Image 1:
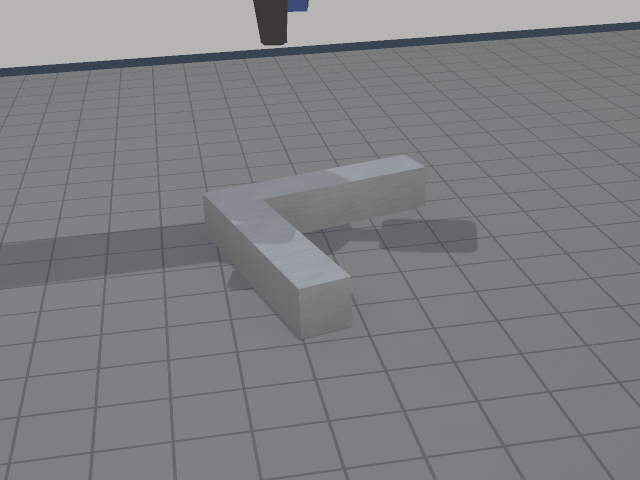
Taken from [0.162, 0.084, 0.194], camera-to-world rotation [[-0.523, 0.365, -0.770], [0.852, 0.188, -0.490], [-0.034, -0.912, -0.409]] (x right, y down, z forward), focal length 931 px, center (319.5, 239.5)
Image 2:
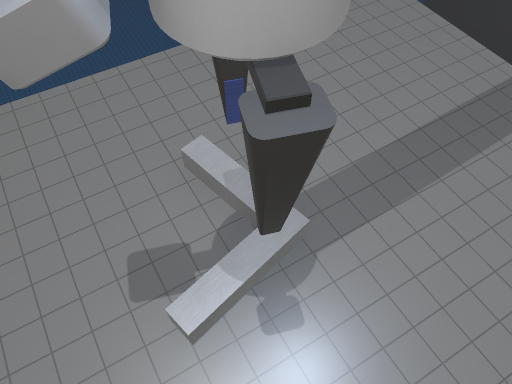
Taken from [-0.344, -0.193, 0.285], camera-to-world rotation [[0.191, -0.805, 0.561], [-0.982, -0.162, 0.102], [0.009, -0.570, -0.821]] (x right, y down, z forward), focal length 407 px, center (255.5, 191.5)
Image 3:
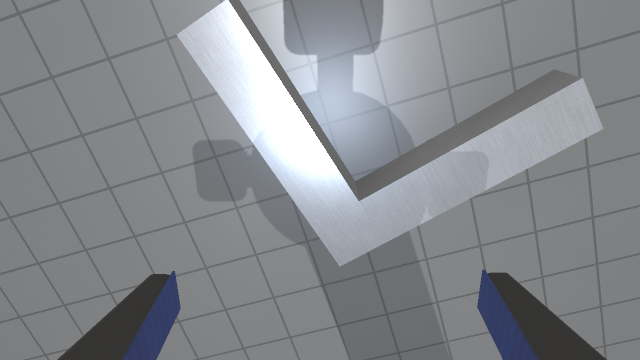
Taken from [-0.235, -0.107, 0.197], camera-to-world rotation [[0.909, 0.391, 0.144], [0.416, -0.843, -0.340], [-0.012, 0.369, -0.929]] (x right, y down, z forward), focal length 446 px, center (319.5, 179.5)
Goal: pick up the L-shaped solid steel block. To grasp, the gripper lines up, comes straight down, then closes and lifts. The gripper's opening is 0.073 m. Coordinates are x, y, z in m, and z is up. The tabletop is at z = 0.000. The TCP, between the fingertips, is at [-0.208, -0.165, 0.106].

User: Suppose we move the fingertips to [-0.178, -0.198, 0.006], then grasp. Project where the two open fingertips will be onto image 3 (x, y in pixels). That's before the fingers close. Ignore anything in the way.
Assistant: [278, 240] and [429, 239]

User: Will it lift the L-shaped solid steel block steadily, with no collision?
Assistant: No.

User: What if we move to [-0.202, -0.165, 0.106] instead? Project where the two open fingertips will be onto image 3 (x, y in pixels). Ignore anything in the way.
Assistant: [201, 298] and [500, 297]

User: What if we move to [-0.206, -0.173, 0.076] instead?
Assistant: [204, 252] and [438, 251]
